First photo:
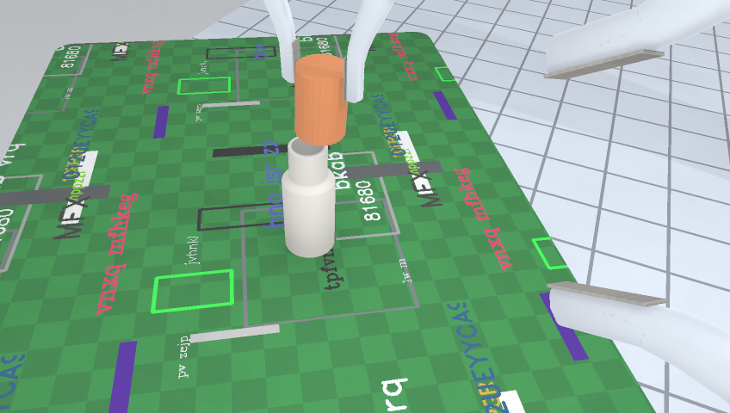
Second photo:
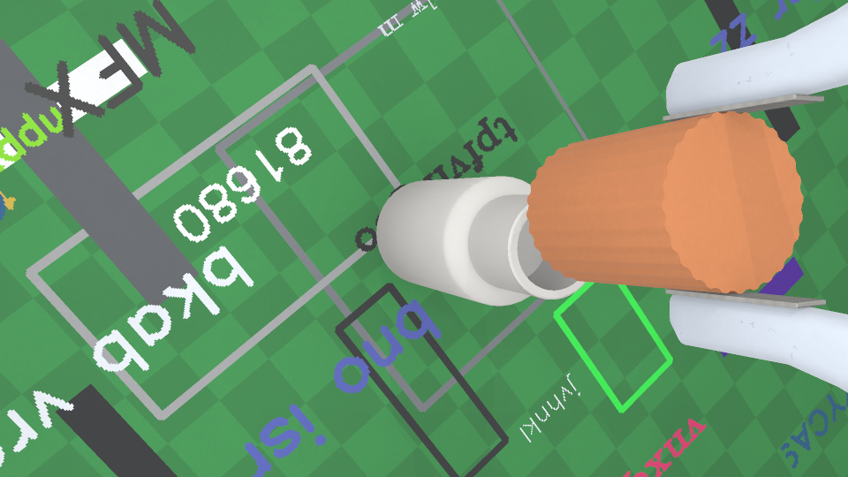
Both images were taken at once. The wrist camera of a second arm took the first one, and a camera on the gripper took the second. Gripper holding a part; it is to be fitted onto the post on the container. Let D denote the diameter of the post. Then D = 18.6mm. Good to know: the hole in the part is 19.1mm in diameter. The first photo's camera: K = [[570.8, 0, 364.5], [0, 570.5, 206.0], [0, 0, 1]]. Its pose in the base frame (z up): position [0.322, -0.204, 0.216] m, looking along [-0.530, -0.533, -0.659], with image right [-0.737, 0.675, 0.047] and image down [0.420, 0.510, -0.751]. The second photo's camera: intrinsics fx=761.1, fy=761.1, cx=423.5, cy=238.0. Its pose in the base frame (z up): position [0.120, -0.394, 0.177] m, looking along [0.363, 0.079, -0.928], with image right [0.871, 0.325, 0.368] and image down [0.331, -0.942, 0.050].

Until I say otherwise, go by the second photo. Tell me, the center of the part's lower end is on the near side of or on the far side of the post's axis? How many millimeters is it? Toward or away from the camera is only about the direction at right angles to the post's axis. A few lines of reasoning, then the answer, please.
The second photo: leading end at [587, 211], post at [555, 247]
The first photo: leading end at [320, 130], post at [307, 145]
Let g be the gap along the axis, d the offset away from the second photo's camera, and s the offset downward in the second photo
s ≈ -6.4 mm
In the second photo it looks 4.4 mm out along the axis: 0.52 g + 0.85 d + 0.04 s = 4.4
In the first photo it looks 6.7 mm out along the axis: 0.82 g - 0.46 d + 0.34 s = 6.7
Solving: g = 10.3 mm, d = -0.9 mm
Answer: 0.9 mm to the near side
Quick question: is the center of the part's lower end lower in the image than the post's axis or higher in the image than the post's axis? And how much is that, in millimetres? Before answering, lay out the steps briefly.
Leading end at [587, 211], post at [555, 247]
Gap along the axis ≈ 10.4 mm
Pushed straight on, it lands at [553, 210]
Its miss has a component of 36.6 px toward the top of the picture
Scale that way ≈ 5.69 px/mm
Offset = 36.6 / 5.69 = 6.4 mm
Answer: 6.4 mm higher
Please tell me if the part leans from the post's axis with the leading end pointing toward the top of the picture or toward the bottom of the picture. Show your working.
Leading end at [587, 211]
30 mm back along its center line: [725, 202]
If it were straight, that would be at [722, 215]
The difference has a component of 13.1 px toward the top of the picture
At about 7.94 px/mm, that's 13.1 / 7.94 = 1.6 mm
Its rear end leans asin(1.6 / 30) = 3° that way, so its leading end points toward the bottom of the picture
Answer: Down
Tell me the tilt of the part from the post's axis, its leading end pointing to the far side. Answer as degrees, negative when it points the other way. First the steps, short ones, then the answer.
If it were straight, the part would be seen about 34° from end-on
It's seen about 35° from end-on
Its rear end leans 35 - 34 = 1° to the far side, so its leading end points to the near side
Answer: -1
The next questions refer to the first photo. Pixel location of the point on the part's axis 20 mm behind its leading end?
[321, 92]
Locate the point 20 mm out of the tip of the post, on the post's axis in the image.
[306, 108]
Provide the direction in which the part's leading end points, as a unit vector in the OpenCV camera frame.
[-0.09, 0.72, 0.68]
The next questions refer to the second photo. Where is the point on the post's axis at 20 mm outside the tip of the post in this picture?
[625, 255]
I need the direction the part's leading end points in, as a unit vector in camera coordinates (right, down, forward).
[-0.38, 0.00, 0.92]
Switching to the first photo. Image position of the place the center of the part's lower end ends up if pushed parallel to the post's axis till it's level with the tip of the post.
[320, 149]
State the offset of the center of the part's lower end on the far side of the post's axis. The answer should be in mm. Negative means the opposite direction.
-3.0
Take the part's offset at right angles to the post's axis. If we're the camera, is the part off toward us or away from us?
toward us
